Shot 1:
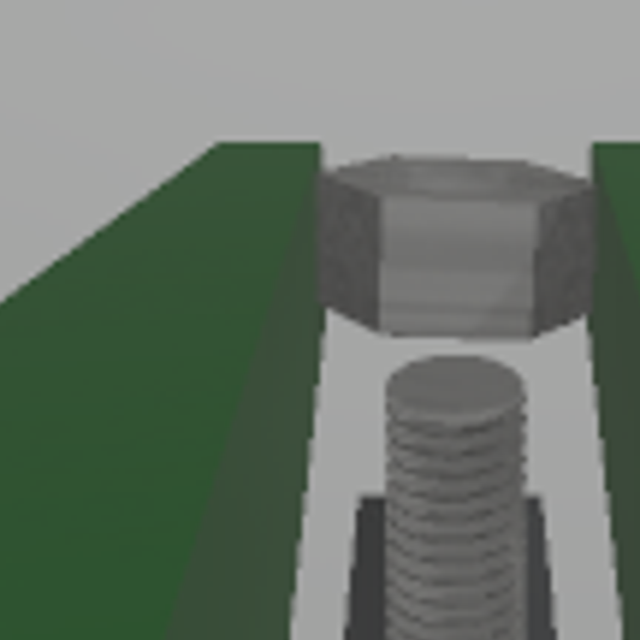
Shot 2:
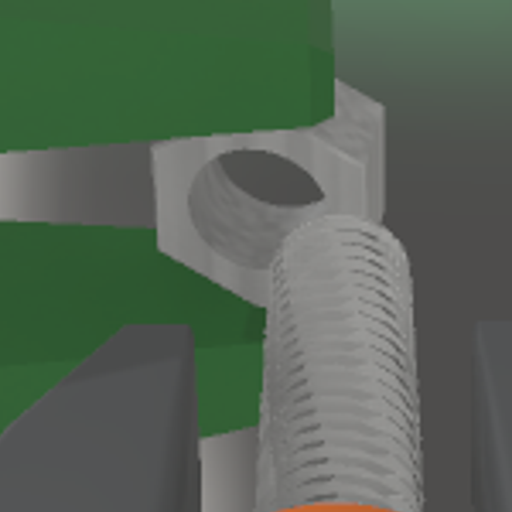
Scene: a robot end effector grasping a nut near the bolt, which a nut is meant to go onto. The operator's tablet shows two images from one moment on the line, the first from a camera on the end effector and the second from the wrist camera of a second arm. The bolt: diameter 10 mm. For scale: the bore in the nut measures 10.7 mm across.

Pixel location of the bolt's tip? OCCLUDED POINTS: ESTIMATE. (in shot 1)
(455, 382)
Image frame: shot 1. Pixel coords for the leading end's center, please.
(453, 308)
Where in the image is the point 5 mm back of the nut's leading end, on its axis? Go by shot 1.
(457, 232)
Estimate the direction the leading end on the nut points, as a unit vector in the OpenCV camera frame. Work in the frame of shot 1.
[-0.04, 1.00, 0.07]
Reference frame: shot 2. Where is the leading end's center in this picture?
(258, 210)
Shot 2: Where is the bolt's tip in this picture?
(339, 270)
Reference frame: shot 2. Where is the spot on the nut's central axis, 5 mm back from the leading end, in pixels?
(272, 173)
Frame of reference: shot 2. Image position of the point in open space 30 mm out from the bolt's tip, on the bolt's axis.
(339, 70)
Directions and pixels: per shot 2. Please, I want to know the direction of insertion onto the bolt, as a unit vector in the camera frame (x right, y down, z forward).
[-0.05, 0.41, -0.91]
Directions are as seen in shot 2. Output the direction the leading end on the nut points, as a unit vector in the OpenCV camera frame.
[-0.22, 0.44, -0.87]
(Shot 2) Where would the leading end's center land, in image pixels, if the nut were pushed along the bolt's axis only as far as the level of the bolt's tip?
(254, 272)
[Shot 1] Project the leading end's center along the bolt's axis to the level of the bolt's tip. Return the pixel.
(453, 423)
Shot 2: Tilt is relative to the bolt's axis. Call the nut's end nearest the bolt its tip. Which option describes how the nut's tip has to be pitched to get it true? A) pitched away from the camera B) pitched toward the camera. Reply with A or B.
B
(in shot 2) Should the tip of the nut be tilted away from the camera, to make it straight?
No
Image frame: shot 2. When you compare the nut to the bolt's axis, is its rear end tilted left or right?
right
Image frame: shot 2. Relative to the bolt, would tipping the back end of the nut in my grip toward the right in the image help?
No
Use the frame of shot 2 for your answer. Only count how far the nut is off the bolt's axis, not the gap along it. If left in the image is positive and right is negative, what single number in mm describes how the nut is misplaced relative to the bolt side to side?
+6 mm
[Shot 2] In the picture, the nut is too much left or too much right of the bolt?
Too much left
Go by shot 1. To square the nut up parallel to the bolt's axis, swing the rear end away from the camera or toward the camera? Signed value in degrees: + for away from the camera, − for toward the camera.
-10
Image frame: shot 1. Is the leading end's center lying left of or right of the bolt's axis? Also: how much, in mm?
0 mm
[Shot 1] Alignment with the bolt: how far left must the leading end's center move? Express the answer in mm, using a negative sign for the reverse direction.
0
